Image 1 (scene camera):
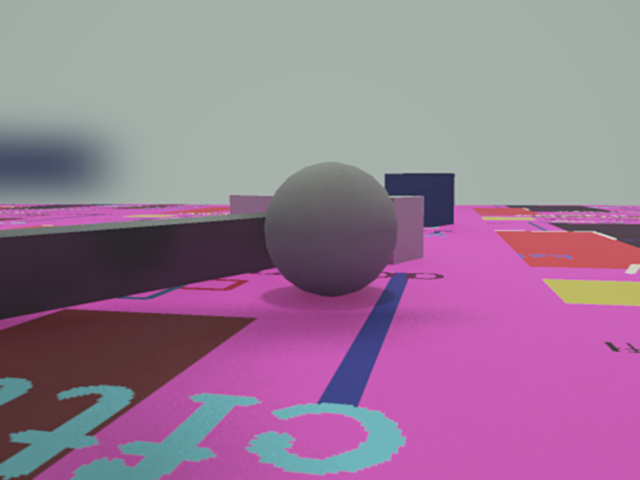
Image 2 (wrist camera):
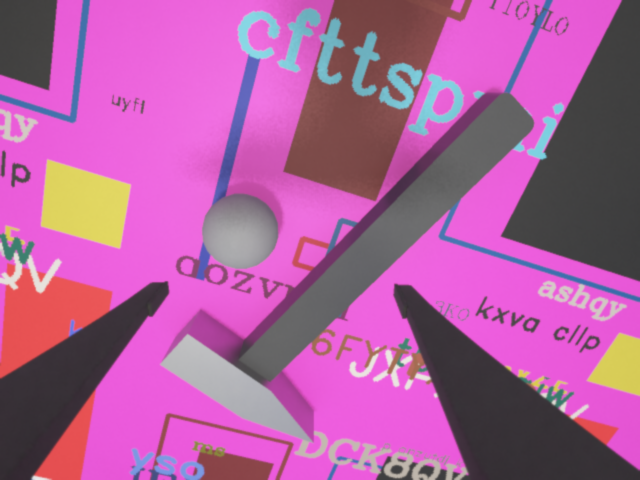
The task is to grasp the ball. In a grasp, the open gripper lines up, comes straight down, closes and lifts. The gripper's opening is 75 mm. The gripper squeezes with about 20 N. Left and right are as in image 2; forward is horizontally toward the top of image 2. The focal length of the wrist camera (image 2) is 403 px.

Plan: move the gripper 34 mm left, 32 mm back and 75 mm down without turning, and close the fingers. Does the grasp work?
No

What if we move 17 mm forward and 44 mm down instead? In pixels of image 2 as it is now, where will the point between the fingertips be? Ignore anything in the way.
[288, 204]

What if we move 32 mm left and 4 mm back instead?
[187, 300]

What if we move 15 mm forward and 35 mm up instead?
[268, 298]

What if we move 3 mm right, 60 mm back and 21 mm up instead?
[293, 476]

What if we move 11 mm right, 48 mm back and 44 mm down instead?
[315, 335]

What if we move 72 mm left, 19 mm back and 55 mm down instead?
[141, 271]

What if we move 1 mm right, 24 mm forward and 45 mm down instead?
[290, 187]

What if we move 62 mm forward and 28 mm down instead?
[282, 91]
